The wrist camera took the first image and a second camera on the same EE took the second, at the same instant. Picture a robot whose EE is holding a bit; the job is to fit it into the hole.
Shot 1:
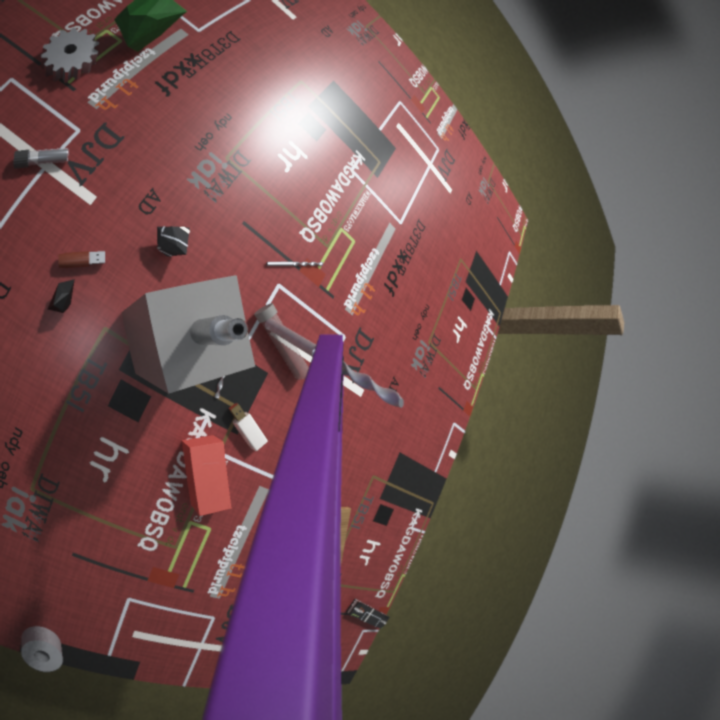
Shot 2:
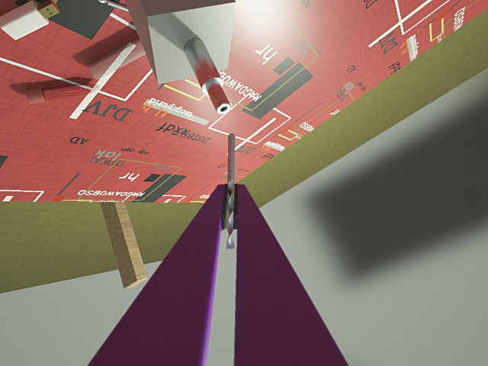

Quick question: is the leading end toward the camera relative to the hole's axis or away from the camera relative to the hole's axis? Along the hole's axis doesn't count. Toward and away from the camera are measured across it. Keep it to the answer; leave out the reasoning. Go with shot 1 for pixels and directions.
Away
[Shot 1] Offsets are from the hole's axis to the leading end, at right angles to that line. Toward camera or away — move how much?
6.6 mm toward the camera.
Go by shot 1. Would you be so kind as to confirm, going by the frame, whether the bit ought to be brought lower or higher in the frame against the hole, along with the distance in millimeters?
Lower, 1.2 mm
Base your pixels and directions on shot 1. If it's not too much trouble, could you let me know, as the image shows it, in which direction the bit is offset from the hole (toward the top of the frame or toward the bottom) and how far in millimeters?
Toward the top of the frame, 1.2 mm
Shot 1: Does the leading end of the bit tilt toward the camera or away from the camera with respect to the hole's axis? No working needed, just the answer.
Toward
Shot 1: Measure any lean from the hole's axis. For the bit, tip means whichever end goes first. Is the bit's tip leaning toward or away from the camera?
It's leaning toward the camera.
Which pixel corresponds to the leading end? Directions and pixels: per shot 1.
(268, 323)
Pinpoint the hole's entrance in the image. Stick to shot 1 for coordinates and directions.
(238, 329)
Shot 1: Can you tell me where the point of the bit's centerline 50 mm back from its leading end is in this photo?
(375, 387)
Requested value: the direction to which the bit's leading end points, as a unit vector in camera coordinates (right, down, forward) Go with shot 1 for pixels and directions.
[-0.71, -0.40, 0.58]
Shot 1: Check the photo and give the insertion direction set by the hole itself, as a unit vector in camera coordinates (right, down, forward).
[-0.65, -0.04, 0.76]
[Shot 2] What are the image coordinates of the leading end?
(231, 134)
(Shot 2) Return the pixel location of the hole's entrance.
(223, 109)
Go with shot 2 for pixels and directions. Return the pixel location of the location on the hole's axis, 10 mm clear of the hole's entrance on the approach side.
(231, 124)
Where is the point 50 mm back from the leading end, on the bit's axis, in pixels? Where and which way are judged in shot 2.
(230, 230)
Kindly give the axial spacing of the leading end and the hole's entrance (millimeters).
11.9 mm
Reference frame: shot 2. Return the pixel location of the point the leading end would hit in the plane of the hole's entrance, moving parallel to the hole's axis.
(223, 116)
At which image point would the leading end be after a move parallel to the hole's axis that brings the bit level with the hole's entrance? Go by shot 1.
(254, 324)
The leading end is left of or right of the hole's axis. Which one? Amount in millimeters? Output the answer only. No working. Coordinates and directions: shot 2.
Left, 2.1 mm
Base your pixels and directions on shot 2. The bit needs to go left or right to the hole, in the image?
Right
